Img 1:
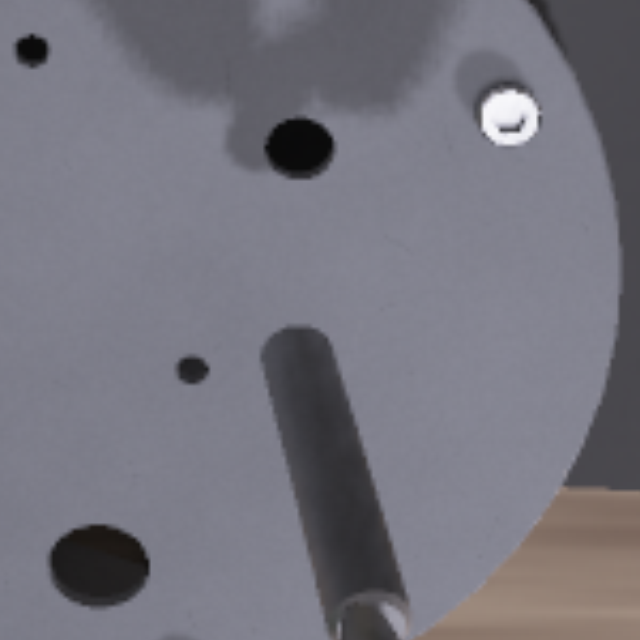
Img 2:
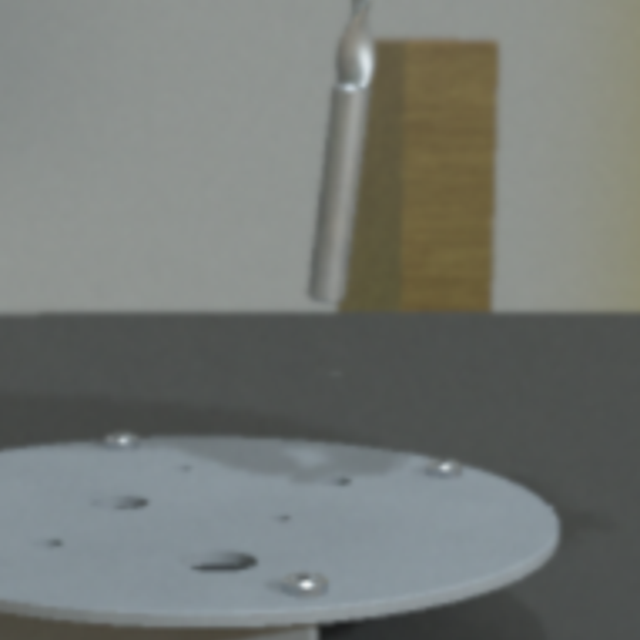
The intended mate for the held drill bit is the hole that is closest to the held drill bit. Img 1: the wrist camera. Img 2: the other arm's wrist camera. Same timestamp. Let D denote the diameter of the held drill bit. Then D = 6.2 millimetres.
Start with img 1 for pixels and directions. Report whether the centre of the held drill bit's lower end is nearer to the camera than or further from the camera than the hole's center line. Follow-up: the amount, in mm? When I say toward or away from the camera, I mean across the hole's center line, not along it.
5.8 mm further

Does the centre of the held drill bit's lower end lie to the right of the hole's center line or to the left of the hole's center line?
Left

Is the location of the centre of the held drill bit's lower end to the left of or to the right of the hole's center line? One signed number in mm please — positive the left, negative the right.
3.1

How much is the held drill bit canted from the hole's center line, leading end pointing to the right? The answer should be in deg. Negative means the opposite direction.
-5

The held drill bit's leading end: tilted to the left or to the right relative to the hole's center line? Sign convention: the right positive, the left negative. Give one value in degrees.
-5

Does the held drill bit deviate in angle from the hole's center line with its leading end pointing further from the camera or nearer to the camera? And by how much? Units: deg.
6° nearer

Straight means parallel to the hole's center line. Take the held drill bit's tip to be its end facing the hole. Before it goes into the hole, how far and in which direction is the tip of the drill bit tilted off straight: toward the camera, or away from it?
6° toward the camera

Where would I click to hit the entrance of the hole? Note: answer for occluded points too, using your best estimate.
(300, 149)

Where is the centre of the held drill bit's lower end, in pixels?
(295, 351)

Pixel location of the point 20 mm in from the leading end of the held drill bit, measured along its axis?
(334, 492)

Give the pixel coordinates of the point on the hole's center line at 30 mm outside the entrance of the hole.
(321, 276)

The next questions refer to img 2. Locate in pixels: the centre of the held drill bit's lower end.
(324, 299)

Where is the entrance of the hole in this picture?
(331, 481)

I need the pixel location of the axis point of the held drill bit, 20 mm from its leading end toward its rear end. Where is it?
(339, 181)

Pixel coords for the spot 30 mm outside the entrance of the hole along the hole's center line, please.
(334, 308)

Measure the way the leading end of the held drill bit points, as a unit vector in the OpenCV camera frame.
[-0.10, 0.96, 0.25]

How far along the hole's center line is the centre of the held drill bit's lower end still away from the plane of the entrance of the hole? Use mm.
32.4 mm

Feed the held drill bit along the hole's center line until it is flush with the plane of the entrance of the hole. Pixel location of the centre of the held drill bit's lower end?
(322, 489)

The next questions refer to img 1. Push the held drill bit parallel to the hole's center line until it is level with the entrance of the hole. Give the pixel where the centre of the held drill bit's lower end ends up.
(277, 204)

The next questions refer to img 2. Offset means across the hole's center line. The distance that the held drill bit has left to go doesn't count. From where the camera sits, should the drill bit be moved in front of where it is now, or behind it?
behind

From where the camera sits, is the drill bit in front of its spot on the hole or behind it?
in front
